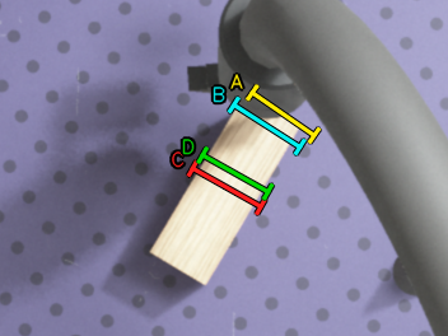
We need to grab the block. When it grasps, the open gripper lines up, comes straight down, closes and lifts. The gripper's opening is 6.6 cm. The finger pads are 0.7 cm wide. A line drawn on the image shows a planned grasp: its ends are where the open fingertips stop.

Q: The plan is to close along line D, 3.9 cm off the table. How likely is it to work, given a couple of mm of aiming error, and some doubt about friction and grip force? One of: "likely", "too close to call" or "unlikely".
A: likely
